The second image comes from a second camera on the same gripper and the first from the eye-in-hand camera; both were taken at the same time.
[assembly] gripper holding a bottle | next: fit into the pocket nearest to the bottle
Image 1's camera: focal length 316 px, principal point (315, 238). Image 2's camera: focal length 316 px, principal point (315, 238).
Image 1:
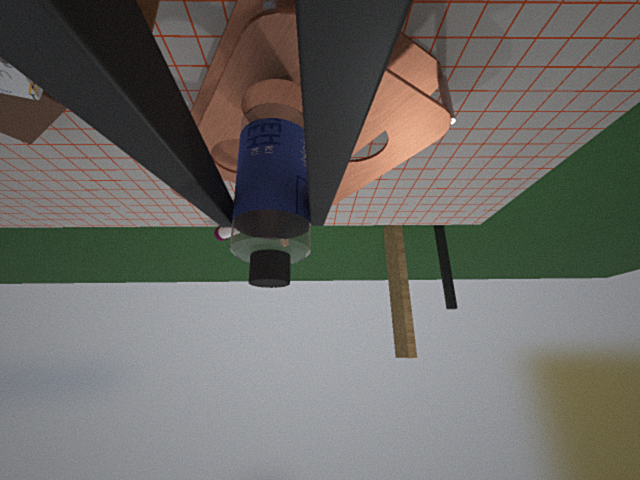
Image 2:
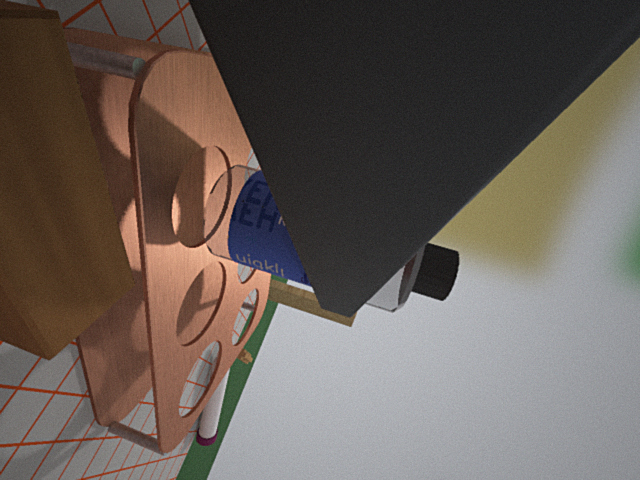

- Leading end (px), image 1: (276, 125)
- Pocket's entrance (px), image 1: (279, 110)
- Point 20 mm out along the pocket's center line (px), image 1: (278, 143)
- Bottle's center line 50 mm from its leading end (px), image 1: (272, 217)
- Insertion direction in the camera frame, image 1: [-0.01, -0.94, 0.35]
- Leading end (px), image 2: (226, 209)
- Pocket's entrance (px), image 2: (206, 198)
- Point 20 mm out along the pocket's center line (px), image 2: (256, 212)
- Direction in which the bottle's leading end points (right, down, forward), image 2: [-0.95, -0.28, 0.16]
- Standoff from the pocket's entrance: 8.6 mm
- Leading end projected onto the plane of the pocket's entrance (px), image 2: (204, 203)
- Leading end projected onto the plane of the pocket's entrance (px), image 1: (276, 111)

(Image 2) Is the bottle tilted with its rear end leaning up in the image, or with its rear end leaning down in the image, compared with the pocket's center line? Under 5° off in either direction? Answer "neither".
neither
